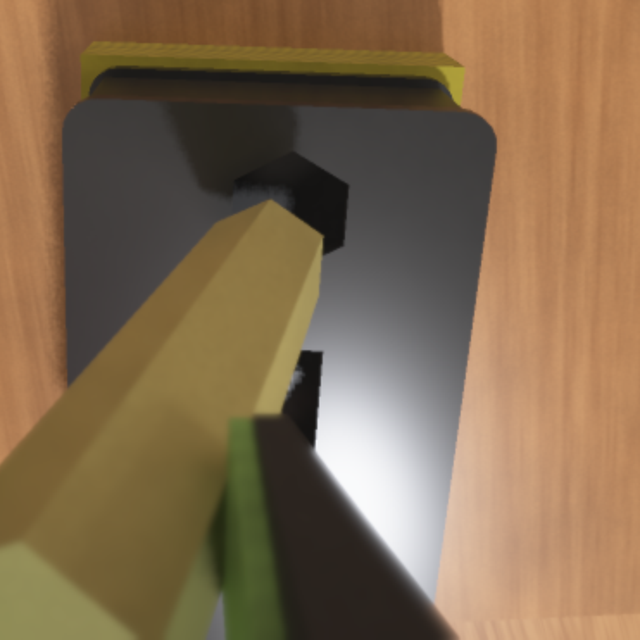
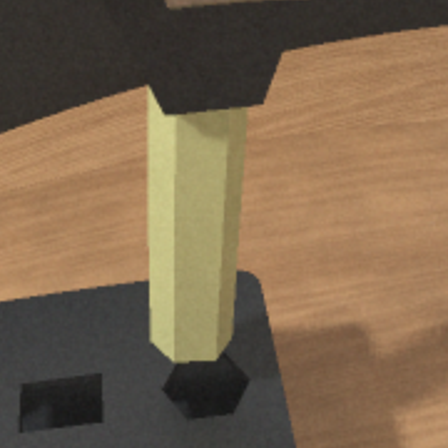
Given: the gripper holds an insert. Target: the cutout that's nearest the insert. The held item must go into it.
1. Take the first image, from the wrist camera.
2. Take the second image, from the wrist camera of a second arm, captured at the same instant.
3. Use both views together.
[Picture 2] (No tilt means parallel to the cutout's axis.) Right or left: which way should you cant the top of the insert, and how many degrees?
Left, 5 degrees
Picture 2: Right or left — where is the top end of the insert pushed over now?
It is pushed over to the right.
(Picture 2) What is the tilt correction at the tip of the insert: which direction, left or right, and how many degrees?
Right, 5°
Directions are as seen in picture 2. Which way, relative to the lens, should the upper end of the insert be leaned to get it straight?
Toward the lens
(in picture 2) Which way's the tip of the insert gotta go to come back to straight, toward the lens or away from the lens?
Away
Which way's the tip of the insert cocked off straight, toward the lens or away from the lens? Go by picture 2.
Toward
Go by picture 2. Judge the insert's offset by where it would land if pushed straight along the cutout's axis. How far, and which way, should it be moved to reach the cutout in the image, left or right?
3 mm right
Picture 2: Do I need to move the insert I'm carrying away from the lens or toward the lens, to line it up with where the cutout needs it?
I need to move it toward the lens.
